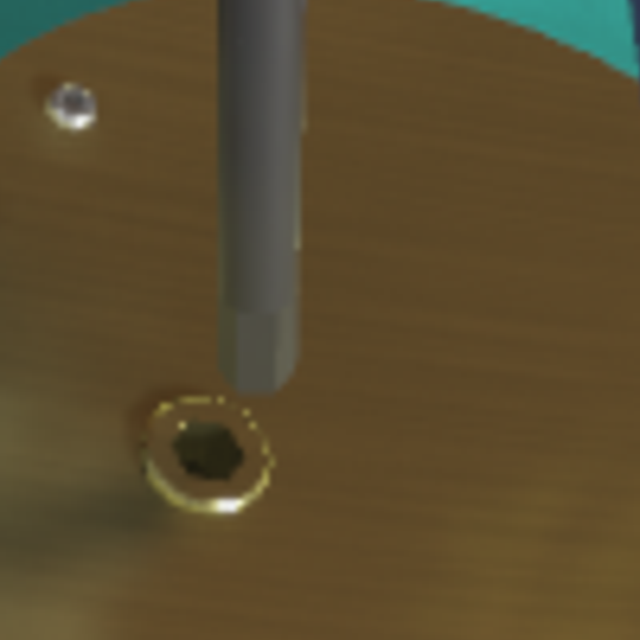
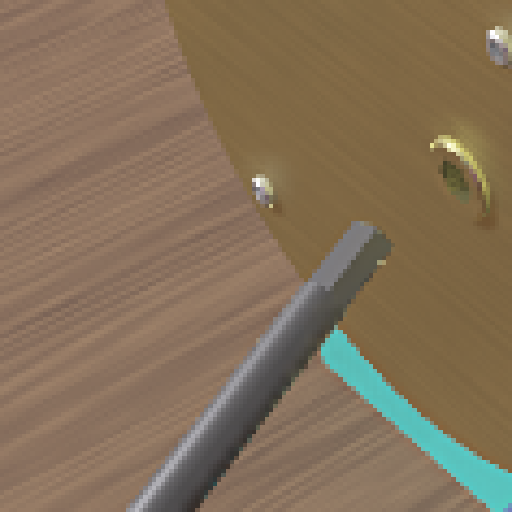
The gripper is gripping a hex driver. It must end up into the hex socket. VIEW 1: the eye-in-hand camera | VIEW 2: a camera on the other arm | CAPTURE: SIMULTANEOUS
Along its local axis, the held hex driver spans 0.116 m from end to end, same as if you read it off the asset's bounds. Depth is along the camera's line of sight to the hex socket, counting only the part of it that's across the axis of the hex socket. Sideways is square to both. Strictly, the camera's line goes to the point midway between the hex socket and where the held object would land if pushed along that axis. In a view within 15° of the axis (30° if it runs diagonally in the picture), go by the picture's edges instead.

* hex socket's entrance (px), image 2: [455, 181]
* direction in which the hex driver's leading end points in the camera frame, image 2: [0.46, -0.71, 0.53]
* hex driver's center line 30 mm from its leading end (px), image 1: [260, 96]
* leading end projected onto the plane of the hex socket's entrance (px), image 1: [208, 438]
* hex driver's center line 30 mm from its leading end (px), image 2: [220, 434]
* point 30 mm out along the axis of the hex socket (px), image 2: [241, 301]
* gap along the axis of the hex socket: 12.1 mm
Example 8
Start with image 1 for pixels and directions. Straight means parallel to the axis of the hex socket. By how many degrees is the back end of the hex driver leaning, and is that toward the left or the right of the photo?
21°, toward the left.
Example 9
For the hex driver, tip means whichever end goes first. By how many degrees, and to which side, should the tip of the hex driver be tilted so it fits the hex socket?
21° to the left
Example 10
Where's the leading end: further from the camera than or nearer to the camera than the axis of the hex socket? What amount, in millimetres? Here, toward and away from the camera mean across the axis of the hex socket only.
further, 1.0 mm
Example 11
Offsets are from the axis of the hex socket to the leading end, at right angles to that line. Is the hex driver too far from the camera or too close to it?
Too far from the camera, by 1.0 mm.
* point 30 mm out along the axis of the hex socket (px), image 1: [335, 271]
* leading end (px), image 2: [373, 235]
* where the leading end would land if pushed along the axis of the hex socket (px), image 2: [456, 188]
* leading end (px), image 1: [256, 371]
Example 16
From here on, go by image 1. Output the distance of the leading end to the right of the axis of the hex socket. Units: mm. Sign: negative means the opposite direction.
-0.6
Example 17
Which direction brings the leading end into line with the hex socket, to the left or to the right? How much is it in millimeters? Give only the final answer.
right, 0.6 mm
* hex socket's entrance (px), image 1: [208, 450]
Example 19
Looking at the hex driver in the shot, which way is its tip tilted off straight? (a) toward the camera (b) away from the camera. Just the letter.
a
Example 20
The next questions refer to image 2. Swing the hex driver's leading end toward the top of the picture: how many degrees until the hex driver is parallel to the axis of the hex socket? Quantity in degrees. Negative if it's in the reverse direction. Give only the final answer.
-21
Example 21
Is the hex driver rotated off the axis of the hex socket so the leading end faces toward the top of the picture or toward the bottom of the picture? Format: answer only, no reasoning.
up
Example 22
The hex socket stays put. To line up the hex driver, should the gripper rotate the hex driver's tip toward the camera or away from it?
Rotate the tip 4° toward the camera.
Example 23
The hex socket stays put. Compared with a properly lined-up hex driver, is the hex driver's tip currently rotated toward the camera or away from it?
The tip is rotated 4° away from the camera.
